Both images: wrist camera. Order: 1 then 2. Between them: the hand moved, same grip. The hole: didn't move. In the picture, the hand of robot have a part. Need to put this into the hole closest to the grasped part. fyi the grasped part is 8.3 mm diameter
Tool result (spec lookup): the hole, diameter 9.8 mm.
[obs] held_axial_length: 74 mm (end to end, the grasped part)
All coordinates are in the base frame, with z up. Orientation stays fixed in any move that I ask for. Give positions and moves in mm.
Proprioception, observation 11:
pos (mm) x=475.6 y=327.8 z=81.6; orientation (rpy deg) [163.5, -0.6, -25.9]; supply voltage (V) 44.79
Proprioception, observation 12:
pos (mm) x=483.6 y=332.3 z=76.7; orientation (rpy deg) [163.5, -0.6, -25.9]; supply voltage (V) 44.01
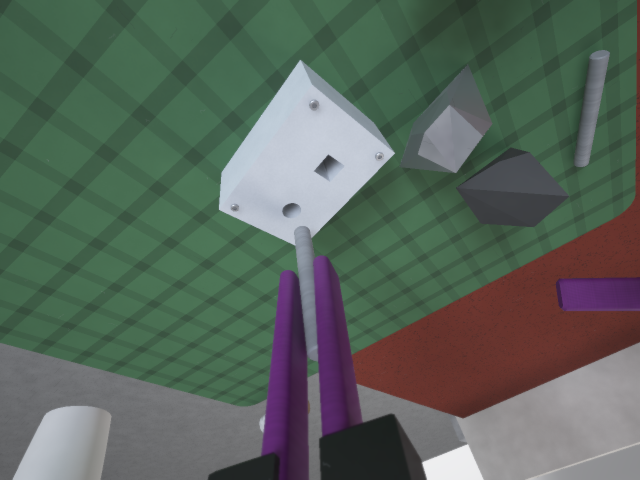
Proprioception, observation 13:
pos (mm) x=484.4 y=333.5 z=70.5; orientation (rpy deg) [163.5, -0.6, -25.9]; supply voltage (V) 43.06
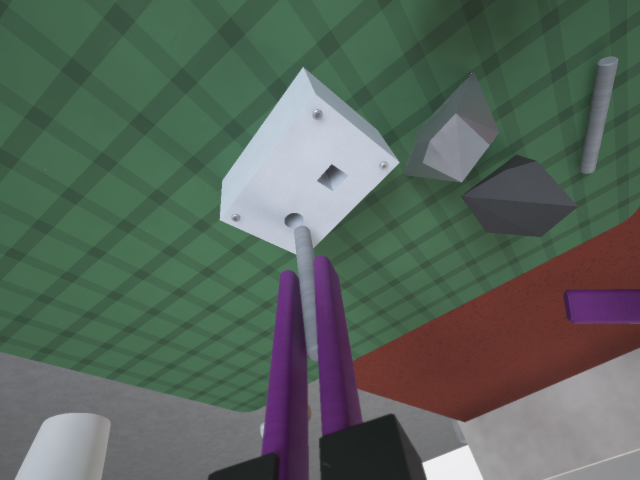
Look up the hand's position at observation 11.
x=475.6 y=327.8 z=81.6
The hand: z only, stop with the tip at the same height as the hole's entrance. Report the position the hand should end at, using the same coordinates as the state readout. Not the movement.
x=484.4 y=333.5 z=68.5
